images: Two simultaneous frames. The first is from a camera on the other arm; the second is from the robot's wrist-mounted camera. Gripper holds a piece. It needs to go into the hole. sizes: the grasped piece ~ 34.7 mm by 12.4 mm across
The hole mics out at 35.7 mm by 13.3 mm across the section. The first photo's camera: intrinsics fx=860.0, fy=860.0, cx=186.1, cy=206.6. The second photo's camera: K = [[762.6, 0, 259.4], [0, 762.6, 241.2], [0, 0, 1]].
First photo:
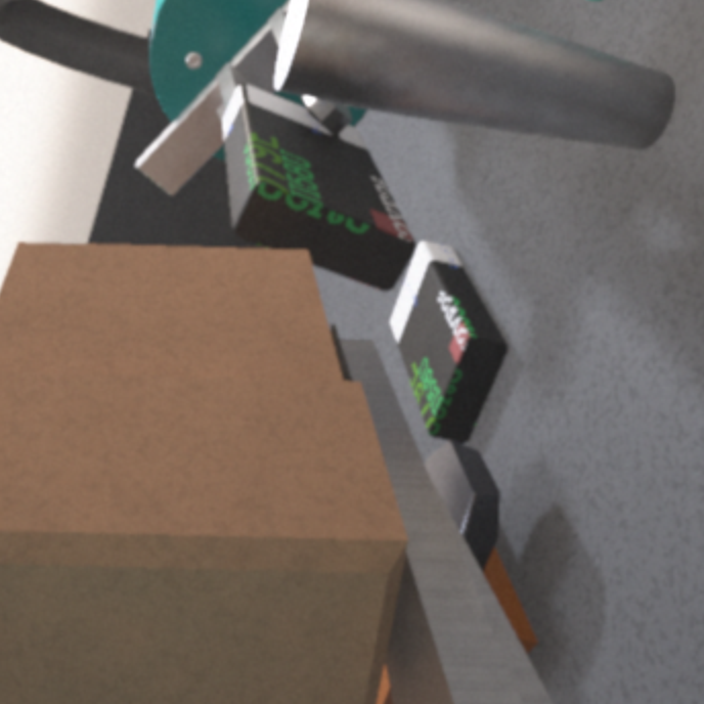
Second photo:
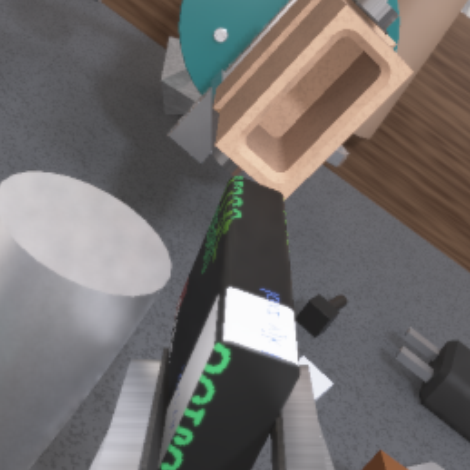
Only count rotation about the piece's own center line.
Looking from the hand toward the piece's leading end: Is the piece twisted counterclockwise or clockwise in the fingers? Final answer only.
clockwise
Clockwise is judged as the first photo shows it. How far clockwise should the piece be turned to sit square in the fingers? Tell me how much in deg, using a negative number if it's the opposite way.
20
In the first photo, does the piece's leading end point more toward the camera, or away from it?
toward
